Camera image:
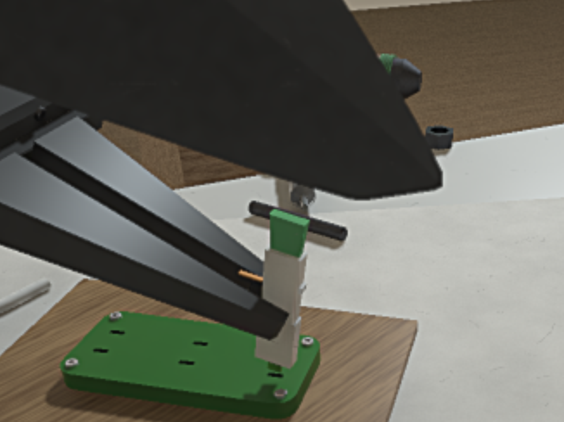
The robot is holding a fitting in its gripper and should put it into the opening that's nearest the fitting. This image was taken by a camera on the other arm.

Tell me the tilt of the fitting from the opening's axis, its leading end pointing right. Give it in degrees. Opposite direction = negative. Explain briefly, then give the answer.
Leading end at [274, 369]
50 mm back along its center line: [285, 258]
If it were straight, that would be at [262, 251]
The difference has a component of 21.7 px right
At about 2.99 px/mm, that's 21.7 / 2.99 = 7.3 mm
Its upper end leans asin(7.3 / 50) = 8° that way, so its leading end points left
Answer: -8
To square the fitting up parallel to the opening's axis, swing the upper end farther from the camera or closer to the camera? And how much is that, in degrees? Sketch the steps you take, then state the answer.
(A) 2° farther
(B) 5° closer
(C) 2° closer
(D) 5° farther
If it were straight, the fitting would be seen about 54° from end-on
It's seen about 49° from end-on
Its upper end leans 54 - 49 = 5° closer to the camera, so its leading end points farther from the camera
Answer: D
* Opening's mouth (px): [275, 375]
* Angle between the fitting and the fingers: 73°
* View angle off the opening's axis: 53°
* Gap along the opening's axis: 3.7 mm
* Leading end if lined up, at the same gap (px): [274, 367]
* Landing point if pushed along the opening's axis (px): [275, 377]
